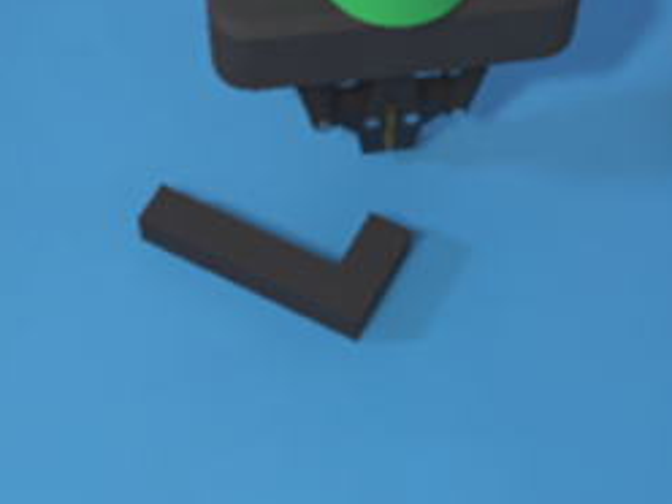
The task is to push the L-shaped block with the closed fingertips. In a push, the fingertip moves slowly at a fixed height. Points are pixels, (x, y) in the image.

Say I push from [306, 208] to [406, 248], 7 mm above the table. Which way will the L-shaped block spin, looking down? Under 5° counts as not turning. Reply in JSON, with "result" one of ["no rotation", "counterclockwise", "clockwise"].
{"result": "clockwise"}
